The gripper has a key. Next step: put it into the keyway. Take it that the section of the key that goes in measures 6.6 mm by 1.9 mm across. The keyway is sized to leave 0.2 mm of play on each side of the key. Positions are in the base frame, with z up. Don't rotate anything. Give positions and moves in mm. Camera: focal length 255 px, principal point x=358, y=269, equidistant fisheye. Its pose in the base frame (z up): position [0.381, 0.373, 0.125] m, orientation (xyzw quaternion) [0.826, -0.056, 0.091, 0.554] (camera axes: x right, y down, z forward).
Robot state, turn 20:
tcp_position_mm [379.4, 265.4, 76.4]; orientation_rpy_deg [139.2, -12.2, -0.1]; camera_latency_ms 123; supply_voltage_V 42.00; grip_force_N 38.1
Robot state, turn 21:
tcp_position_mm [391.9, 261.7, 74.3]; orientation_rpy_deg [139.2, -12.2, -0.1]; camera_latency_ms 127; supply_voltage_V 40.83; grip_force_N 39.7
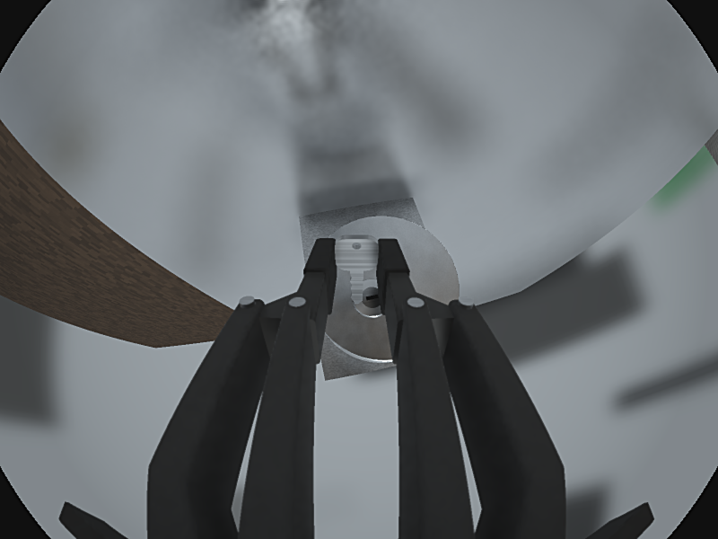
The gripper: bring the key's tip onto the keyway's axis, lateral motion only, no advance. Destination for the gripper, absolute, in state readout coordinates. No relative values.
[401.4, 261.7, 72.8]
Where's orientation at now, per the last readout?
[139.2, -12.2, -0.1]
